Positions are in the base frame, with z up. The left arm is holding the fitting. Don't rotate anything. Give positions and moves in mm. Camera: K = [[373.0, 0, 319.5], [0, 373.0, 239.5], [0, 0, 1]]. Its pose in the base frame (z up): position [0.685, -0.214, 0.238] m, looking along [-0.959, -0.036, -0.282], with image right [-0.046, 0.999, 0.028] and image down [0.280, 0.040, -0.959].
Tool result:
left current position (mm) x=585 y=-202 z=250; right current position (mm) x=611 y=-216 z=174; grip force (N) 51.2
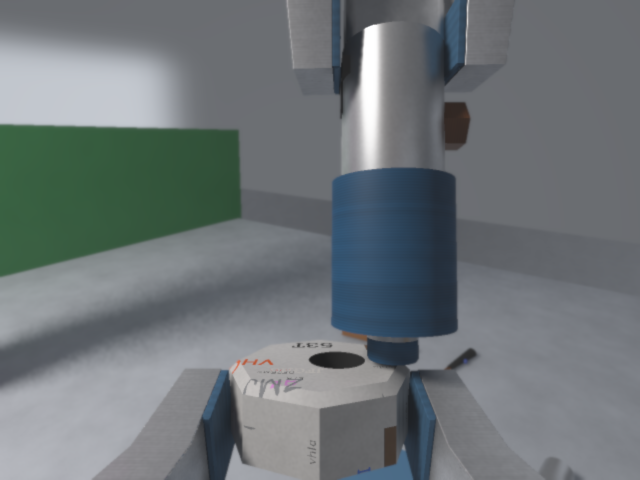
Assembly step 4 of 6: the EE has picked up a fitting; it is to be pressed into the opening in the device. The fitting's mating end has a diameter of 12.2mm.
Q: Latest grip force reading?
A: 51.2 N
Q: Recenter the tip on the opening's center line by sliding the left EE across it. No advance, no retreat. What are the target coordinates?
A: x=583 y=-215 z=249
